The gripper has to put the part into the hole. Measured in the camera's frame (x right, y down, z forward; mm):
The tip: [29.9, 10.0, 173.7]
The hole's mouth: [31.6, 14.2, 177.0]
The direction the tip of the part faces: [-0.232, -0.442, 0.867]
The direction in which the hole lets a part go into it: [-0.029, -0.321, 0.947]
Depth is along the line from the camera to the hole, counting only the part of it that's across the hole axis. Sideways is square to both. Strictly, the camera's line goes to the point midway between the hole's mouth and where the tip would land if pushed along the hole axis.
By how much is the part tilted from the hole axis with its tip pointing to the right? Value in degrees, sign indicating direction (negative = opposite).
-7
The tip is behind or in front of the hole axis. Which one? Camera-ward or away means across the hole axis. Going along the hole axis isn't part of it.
In front
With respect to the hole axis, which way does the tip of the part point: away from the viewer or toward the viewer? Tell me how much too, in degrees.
Toward, 13°
